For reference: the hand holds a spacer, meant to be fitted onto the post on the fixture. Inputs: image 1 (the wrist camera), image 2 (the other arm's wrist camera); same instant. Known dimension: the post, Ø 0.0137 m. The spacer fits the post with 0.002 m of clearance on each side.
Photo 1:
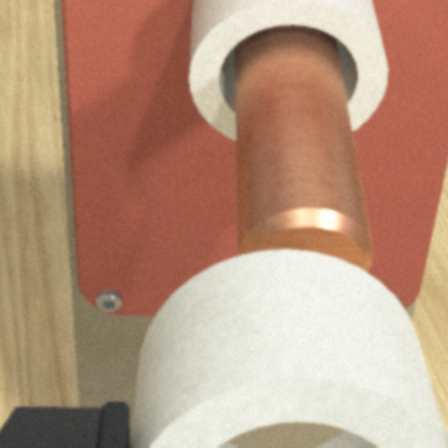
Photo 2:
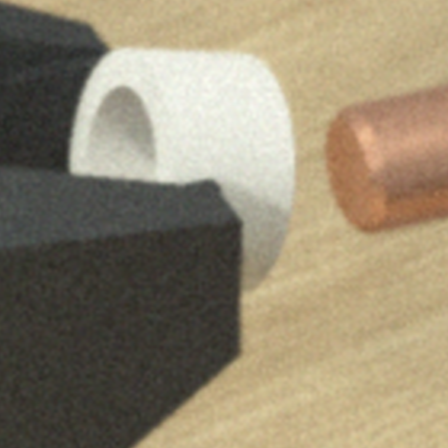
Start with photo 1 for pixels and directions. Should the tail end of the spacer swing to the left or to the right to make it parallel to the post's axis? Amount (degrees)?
2° left

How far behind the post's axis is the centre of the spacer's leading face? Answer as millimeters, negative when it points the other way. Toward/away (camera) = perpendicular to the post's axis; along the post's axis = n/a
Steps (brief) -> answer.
Photo 1: leading end at (280,371), post at (306,265)
Photo 2: leading end at (239,175), post at (347,173)
Let g be the gap along the axis, d the offset away from photo 1's camera, and s the offset to the right in photo 1
s ≈ -3.3 mm
In photo 1 it looks 8.2 mm out along the axis: 0.8 g + 0.59 d + 0.01 s = 8.2
In photo 2 it looks -2.1 mm across the axis (down is positive): 0.89 d + 0.46 s = -2.1
Solving: g = 10.8 mm, d = -0.7 mm
Answer: -0.7

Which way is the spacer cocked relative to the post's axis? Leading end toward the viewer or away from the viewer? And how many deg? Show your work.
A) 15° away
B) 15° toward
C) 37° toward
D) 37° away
If it were straight, the spacer would be seen about 59° from end-on
It's seen about 44° from end-on
Its tail end leans 59 - 44 = 15° toward the viewer, so its leading end points away from the viewer
Answer: A

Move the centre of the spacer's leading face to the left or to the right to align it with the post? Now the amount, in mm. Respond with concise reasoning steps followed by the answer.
Leading end at (280,371), post at (306,265)
Gap along the axis ≈ 10.8 mm
Pushed straight on, it lands at (273,263)
Its miss has a component of 33.1 px to the left
Scale that way ≈ 9.99 px/mm
Offset = 33.1 / 9.99 = 3.3 mm
Answer: 3.3 mm right
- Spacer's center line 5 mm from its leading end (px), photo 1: (284,419)
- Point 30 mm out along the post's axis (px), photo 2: (76,232)
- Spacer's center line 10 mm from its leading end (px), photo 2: (152,173)
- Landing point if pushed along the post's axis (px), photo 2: (334,155)

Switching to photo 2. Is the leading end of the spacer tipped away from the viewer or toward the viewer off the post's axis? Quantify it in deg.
9° away

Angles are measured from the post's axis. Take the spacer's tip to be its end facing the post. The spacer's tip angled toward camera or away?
away

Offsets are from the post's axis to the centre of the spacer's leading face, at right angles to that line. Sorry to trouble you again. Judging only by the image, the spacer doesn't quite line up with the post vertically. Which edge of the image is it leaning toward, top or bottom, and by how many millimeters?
Top, 2.1 mm

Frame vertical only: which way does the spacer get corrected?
Toward the bottom
